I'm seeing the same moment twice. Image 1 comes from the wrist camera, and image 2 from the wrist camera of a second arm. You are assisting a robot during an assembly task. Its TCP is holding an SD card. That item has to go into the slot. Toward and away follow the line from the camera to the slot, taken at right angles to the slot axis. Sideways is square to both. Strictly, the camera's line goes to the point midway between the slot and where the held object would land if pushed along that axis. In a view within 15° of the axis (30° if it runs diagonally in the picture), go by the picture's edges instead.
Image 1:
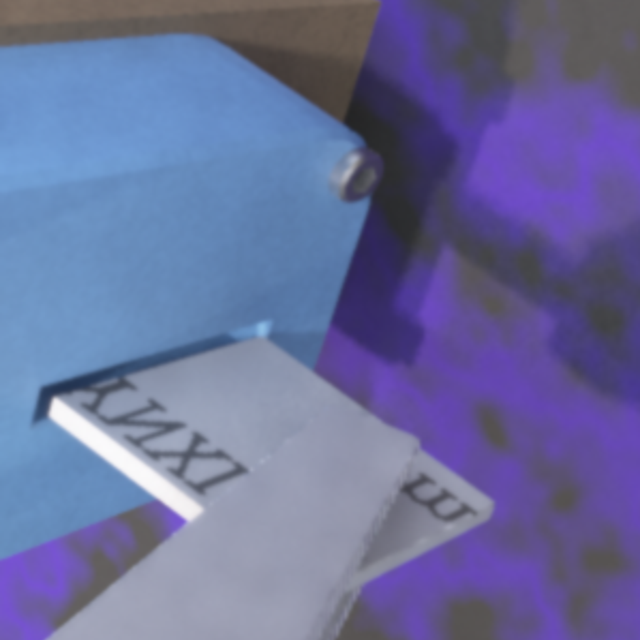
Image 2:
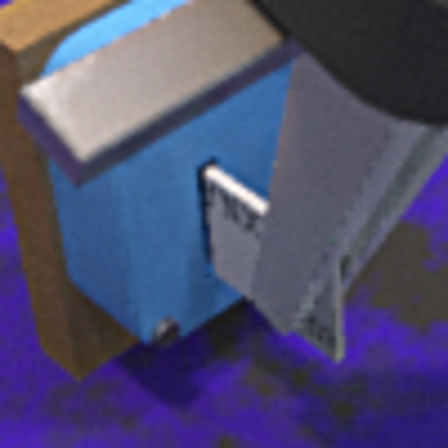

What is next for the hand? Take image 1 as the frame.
It's lined up and straight, so push it straight in.
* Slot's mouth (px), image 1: (159, 371)
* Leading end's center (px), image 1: (161, 372)
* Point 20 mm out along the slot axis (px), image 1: (313, 482)
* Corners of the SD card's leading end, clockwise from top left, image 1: (52, 396), (260, 334), (255, 351), (47, 414)
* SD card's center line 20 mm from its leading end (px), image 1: (314, 484)
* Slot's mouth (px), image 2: (212, 220)
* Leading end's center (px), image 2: (213, 220)
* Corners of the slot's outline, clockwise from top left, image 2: (197, 169), (215, 158), (227, 267), (209, 279)
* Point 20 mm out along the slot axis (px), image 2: (289, 275)
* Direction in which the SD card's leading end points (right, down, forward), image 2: [-0.71, -0.42, 0.57]
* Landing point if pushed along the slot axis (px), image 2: (212, 220)
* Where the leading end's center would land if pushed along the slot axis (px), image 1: (159, 371)

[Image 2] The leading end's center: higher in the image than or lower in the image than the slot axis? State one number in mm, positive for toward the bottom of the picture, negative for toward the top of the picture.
0
